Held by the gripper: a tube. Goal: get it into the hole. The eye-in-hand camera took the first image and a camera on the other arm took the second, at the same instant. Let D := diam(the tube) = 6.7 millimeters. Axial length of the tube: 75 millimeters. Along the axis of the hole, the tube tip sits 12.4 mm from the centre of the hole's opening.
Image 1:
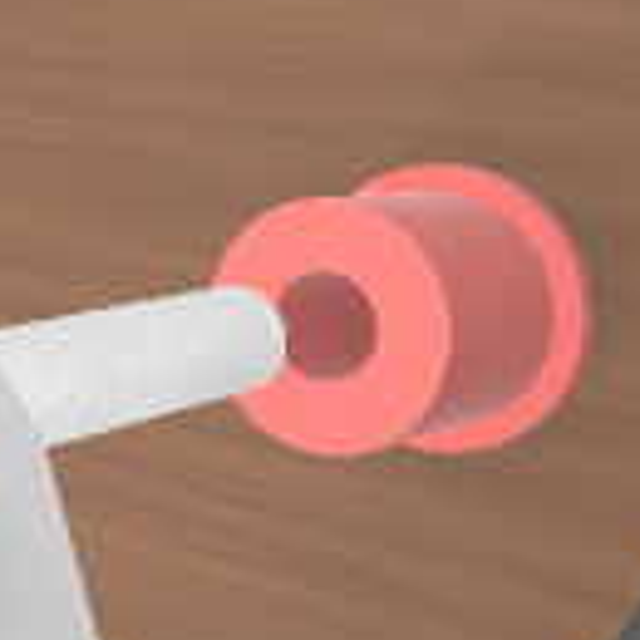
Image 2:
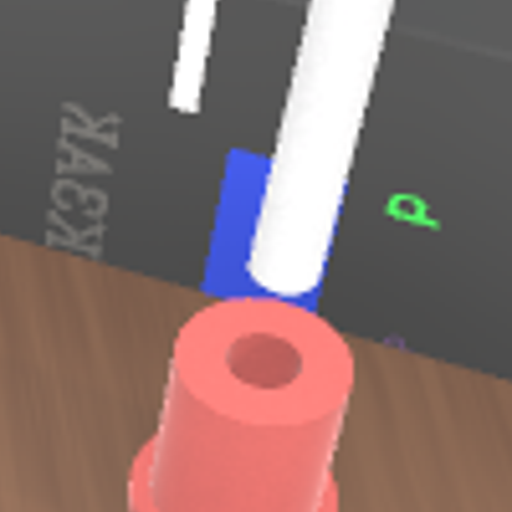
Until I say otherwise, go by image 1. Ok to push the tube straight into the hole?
Yes. It's lined up and straight, so push it straight in.
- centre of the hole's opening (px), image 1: [324, 326]
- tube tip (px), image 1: [236, 338]
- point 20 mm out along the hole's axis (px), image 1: [179, 350]
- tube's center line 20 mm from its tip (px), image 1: [75, 376]
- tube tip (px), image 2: [284, 269]
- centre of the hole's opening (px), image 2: [264, 360]
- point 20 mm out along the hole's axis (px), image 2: [299, 208]
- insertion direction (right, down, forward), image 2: [-0.01, 0.65, 0.76]
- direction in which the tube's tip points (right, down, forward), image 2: [-0.03, 0.67, 0.74]
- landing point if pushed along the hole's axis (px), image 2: [263, 361]
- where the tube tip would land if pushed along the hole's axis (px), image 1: [322, 324]
